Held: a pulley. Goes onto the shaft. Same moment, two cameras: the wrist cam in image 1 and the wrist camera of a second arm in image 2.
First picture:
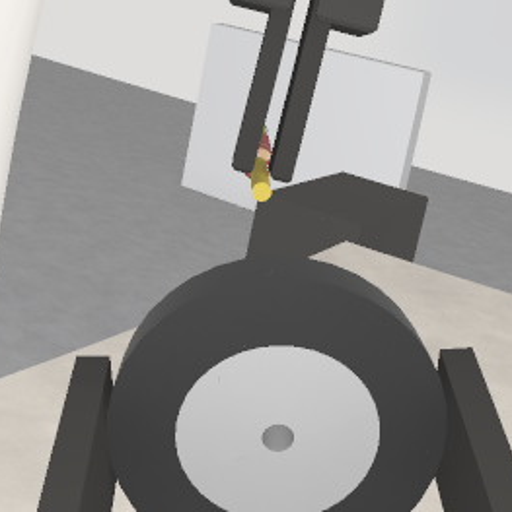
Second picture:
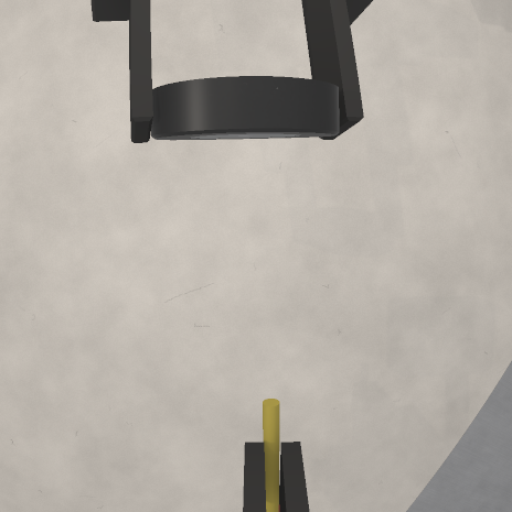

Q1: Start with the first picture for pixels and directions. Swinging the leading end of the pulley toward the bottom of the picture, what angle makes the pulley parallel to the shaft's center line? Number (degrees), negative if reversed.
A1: 0
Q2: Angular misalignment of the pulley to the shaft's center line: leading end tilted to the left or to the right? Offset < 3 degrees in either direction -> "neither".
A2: neither
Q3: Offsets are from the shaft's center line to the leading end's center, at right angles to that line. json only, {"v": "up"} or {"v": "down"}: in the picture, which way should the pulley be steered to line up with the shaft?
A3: {"v": "up"}
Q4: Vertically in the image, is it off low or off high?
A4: Low
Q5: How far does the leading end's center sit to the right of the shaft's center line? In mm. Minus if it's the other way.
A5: 0.5
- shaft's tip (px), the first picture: [261, 192]
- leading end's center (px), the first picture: [274, 402]
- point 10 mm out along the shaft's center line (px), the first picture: [262, 201]
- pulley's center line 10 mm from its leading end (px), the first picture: [277, 430]
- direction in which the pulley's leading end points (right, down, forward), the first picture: [0.00, -0.05, 1.00]
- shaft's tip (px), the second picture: [271, 402]
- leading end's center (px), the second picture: [245, 136]
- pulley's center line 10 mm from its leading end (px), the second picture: [244, 99]
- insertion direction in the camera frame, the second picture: [0.02, 0.97, 0.23]
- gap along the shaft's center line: 67.2 mm
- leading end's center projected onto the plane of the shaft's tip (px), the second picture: [249, 369]
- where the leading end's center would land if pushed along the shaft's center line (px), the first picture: [263, 280]
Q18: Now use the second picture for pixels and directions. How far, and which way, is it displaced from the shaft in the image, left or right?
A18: 5.7 mm left
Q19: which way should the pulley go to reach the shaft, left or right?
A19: right
